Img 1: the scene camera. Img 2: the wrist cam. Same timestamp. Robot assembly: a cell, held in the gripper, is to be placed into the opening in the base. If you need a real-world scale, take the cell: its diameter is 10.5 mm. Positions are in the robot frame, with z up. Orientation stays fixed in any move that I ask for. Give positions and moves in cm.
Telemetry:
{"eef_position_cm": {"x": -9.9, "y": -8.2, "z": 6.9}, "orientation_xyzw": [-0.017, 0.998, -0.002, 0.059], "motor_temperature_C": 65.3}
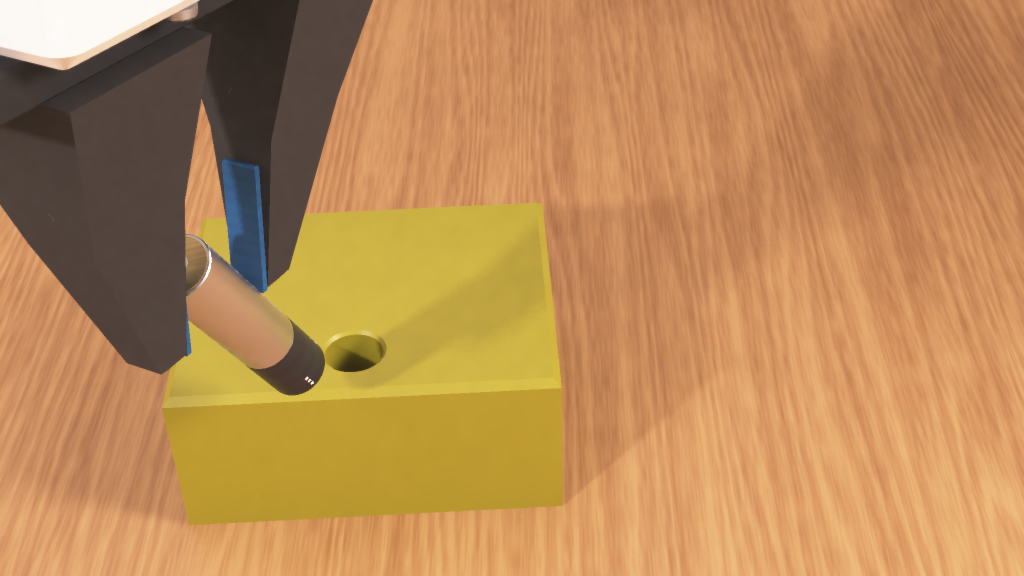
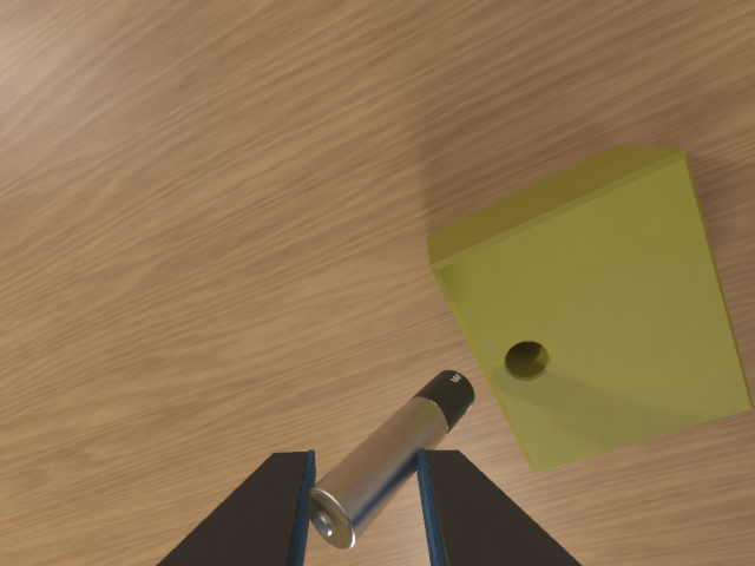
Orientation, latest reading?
[-0.017, 0.998, -0.002, 0.059]
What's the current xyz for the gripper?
{"x": -9.9, "y": -8.2, "z": 6.9}
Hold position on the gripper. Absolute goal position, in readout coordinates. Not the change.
{"x": -9.9, "y": -8.2, "z": 6.9}
